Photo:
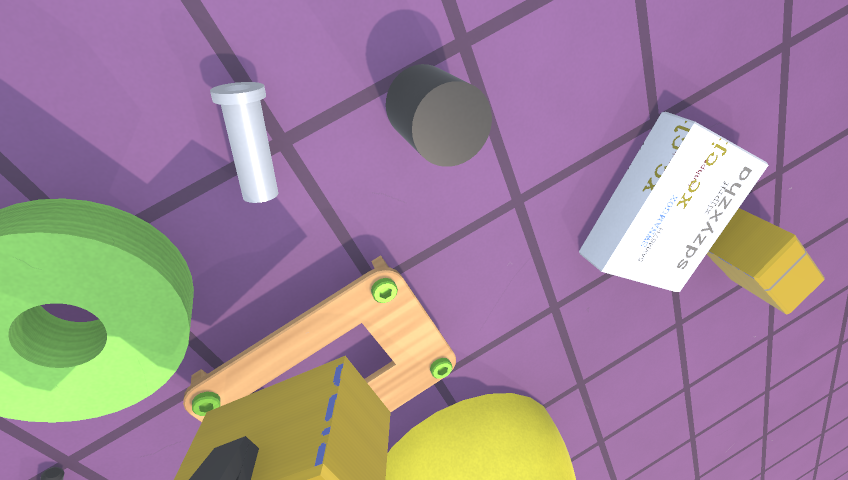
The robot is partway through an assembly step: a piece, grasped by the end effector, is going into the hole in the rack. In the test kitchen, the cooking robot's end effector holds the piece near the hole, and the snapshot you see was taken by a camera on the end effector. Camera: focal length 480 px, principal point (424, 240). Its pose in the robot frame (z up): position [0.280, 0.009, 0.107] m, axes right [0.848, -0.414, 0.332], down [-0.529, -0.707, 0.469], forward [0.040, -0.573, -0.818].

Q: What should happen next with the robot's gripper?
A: Tilt the piece's back end 19° right, pivoting on its leading end. Shift the piece 6.5 mm right and 17.5 mm away from the camera. Then slide it straight in.
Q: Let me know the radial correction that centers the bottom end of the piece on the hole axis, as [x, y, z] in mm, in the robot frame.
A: [-1.4, -18.6, 0.0]
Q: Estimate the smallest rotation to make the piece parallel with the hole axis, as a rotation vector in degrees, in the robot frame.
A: [9, 17, 0]
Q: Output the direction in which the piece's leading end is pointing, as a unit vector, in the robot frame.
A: [0.30, -0.15, -0.94]
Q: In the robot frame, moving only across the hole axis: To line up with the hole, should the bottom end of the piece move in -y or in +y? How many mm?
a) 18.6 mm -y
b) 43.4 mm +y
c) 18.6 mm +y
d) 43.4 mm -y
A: a
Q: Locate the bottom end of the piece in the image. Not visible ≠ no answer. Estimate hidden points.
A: (299, 408)
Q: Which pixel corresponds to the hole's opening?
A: (323, 380)
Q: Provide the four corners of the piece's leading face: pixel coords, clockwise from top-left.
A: (215, 409), (344, 357), (384, 406), (260, 452)
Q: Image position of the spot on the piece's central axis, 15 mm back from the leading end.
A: (280, 475)
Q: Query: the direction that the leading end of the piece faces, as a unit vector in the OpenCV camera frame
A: [0.00, -0.49, 0.87]
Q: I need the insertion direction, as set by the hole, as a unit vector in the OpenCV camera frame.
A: [-0.33, -0.47, 0.82]
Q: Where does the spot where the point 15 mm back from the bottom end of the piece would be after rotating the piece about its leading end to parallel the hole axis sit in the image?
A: (309, 471)
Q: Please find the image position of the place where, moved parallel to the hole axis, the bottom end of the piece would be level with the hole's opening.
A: (288, 336)
